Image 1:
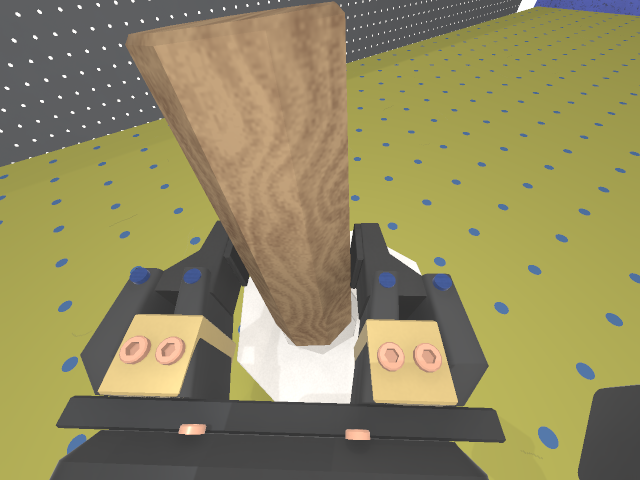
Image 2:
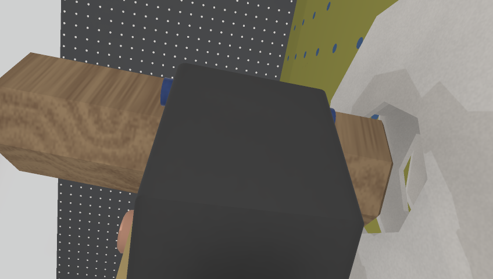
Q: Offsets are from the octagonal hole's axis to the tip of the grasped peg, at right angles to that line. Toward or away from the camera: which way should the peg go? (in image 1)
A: Away from the camera

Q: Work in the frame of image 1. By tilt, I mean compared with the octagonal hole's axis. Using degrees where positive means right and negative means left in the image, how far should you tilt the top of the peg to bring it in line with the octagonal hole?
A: 3°

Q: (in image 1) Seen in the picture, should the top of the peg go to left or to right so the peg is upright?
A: right

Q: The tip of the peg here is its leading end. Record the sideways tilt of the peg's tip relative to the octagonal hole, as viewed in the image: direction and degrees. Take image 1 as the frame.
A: Right, 3°

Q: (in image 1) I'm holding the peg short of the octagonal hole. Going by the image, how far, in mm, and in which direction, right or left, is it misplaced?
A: 2 mm, left

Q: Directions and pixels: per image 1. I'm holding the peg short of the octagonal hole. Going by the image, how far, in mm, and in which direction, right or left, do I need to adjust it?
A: 2 mm, right

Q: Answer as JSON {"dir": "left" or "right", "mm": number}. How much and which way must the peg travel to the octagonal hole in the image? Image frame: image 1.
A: {"dir": "right", "mm": 2}

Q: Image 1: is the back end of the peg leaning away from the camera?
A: yes

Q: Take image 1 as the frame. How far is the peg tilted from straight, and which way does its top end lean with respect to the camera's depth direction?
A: 6 degrees, top end away from the camera
